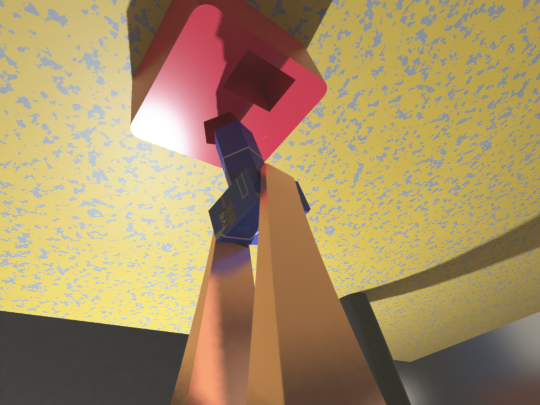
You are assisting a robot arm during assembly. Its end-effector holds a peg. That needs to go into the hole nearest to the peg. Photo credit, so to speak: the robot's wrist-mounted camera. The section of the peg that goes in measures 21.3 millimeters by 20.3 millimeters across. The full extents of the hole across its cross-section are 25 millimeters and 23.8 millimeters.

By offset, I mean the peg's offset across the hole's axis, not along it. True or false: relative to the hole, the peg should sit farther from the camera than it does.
True
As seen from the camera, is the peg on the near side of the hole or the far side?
near
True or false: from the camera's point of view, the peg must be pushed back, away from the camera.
True
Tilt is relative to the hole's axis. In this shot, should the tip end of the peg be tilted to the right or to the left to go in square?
It should be tilted to the right.
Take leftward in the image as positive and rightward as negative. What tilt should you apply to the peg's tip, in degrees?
-5°
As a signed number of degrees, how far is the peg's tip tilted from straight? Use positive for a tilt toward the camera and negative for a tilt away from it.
+5°
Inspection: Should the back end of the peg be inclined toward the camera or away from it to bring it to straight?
The back end should be inclined 5° toward the camera.
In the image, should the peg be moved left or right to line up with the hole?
Left
